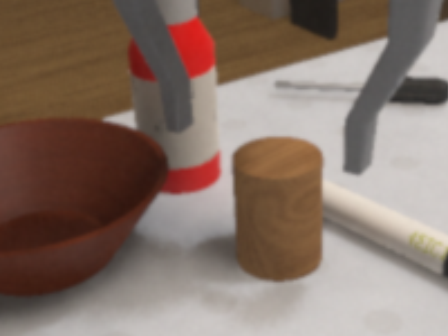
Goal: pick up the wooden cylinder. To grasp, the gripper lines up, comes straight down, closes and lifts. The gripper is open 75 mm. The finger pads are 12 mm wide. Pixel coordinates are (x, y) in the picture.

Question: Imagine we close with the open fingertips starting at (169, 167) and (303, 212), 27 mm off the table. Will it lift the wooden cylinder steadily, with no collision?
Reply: No.
